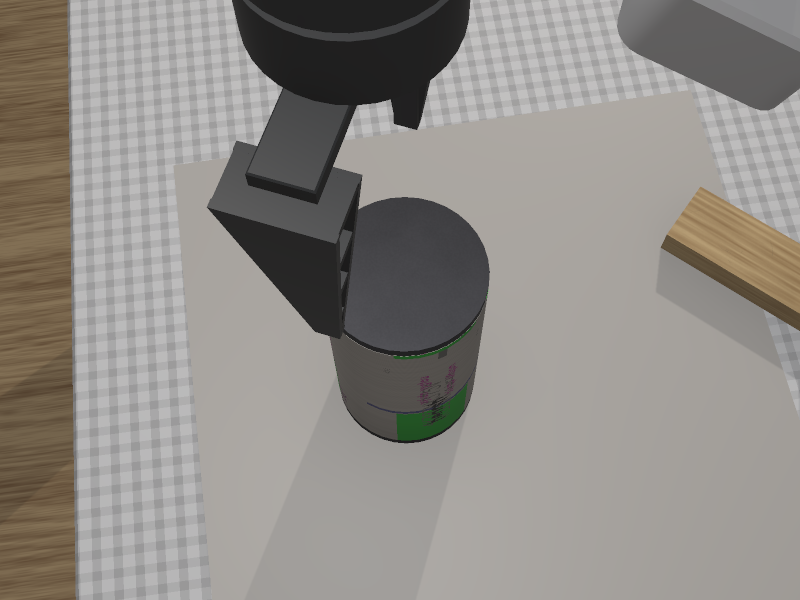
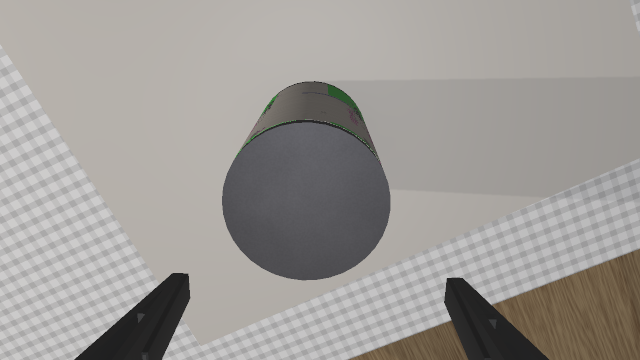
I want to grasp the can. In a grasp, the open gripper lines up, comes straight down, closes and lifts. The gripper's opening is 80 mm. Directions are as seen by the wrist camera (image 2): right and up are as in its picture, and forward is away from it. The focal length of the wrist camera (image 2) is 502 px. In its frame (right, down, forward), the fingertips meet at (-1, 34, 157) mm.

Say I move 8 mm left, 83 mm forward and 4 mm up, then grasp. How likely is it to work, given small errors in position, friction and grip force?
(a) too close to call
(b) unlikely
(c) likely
b

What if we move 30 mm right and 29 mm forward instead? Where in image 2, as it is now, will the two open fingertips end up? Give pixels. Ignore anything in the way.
(291, 269) and (507, 272)

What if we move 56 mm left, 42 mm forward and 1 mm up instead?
(76, 260) and (277, 263)

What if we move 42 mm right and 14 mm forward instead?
(322, 277) and (556, 281)

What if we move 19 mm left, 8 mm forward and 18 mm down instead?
(139, 334) and (382, 338)

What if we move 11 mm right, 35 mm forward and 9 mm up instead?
(243, 242) and (452, 246)

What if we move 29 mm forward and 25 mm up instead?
(210, 202) and (425, 206)

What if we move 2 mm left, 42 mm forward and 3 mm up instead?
(212, 256) and (414, 259)

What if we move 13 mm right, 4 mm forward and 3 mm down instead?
(233, 292) and (481, 296)
